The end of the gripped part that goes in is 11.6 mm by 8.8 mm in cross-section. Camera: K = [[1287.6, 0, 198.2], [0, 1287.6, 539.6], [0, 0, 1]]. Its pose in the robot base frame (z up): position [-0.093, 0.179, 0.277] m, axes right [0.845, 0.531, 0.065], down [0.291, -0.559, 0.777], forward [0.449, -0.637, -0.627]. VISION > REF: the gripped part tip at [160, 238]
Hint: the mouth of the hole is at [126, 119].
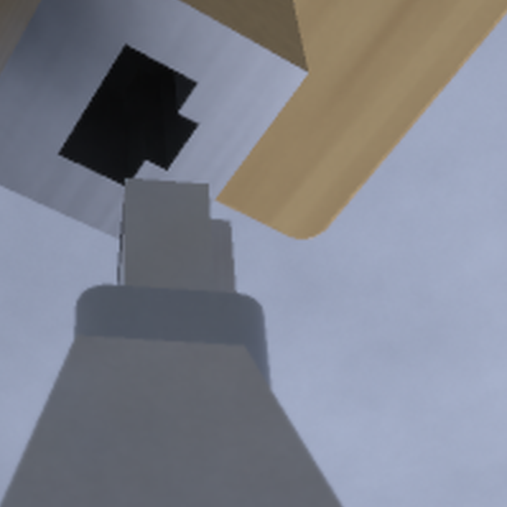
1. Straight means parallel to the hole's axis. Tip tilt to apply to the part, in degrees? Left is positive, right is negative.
+2°

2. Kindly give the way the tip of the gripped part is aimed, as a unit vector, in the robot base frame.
[0.03, 0.01, -1.00]

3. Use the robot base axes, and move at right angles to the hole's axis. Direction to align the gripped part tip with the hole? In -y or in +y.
+y

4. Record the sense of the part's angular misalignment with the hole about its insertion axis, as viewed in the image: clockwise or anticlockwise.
anticlockwise

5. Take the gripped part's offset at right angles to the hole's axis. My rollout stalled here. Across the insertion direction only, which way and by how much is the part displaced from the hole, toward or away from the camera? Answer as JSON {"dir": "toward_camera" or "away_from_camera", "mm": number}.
{"dir": "away_from_camera", "mm": 3.6}

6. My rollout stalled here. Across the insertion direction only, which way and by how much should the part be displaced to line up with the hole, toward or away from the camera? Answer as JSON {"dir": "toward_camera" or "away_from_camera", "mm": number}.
{"dir": "toward_camera", "mm": 3.6}

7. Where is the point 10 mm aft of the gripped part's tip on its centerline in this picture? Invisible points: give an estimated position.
[162, 318]

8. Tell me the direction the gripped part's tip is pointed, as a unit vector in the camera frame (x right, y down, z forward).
[-0.03, -0.77, 0.63]

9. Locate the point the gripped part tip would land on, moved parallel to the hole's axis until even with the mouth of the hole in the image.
[154, 153]

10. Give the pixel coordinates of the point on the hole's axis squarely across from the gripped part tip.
[130, 203]

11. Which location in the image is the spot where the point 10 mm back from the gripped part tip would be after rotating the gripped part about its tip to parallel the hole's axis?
[166, 319]
